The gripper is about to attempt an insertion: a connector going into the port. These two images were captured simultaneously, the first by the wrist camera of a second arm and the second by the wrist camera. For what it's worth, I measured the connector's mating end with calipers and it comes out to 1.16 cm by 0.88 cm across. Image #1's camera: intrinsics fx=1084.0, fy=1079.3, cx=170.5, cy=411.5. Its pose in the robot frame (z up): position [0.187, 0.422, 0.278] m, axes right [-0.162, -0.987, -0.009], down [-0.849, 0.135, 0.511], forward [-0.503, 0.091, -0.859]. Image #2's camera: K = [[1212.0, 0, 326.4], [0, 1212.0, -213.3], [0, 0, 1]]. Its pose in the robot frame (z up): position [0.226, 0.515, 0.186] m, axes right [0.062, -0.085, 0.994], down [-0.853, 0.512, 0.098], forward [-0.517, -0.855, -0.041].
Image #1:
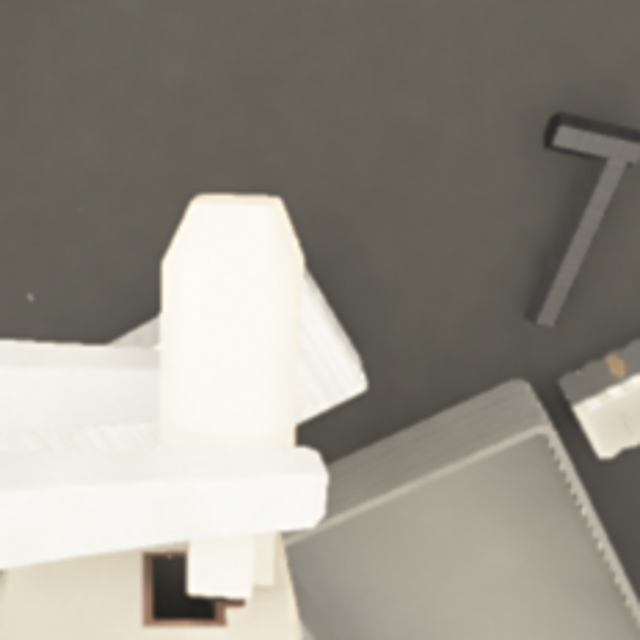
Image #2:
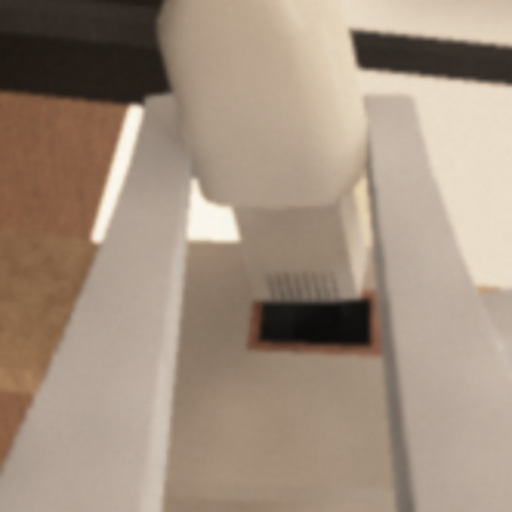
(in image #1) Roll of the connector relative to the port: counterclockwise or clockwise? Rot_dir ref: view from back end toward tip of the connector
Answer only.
Clockwise
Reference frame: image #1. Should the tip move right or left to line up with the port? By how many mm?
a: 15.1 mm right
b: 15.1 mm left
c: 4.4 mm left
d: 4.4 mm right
c
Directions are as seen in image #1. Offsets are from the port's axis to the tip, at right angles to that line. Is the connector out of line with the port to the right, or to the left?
right
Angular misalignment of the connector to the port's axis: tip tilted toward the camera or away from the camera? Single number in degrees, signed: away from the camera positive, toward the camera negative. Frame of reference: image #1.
-11
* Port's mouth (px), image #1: (183, 587)
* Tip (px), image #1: (222, 574)
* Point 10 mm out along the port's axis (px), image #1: (184, 511)
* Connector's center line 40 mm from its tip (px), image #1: (237, 209)
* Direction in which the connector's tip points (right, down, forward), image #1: [-0.02, 0.96, 0.28]
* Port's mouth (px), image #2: (316, 319)
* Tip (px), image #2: (312, 279)
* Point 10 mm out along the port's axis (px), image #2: (317, 245)
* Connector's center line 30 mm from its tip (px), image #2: (257, 44)
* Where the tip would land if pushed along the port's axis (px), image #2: (312, 288)
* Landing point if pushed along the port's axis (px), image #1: (222, 583)
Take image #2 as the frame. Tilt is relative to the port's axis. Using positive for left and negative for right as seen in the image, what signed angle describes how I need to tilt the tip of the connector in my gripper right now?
11°
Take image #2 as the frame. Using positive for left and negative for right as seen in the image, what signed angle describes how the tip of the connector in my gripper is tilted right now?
-11°
